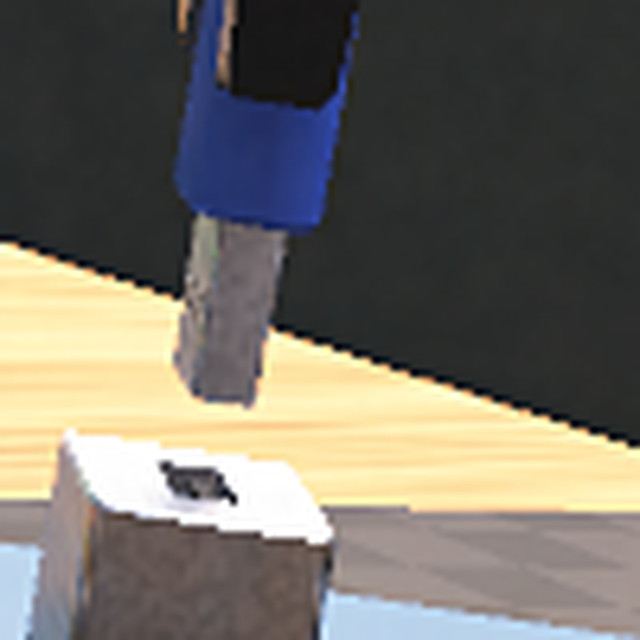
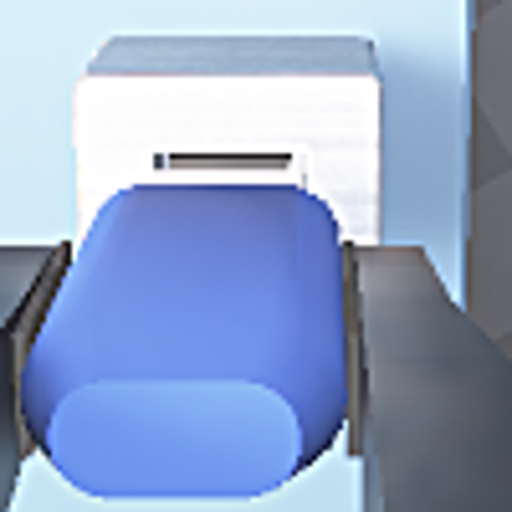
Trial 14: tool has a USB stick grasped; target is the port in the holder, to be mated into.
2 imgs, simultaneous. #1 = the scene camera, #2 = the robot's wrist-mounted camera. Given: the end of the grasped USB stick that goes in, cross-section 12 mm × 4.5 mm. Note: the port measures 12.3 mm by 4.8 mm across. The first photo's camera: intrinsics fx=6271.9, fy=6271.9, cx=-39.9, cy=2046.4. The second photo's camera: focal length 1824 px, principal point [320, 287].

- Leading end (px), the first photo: [212, 388]
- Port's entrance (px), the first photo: [196, 482]
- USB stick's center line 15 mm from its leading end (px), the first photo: [252, 162]
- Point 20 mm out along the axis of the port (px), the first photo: [249, 183]
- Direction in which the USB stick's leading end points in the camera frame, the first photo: [-0.16, 0.90, 0.41]
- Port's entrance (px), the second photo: [229, 179]
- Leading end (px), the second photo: [224, 200]
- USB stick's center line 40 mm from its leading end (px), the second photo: [186, 380]
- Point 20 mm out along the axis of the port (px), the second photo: [215, 249]
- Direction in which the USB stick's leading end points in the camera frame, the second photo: [0.00, -0.30, 0.96]
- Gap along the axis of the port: 6.3 mm
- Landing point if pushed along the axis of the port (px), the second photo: [228, 180]
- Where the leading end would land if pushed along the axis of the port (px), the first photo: [196, 482]
